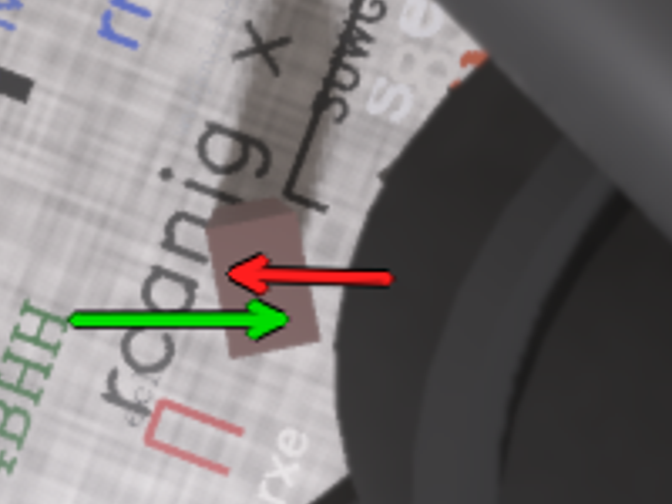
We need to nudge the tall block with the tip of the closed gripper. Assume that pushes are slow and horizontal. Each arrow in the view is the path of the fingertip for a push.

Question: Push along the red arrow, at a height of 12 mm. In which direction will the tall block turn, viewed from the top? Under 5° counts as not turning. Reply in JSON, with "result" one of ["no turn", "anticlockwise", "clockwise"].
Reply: {"result": "clockwise"}
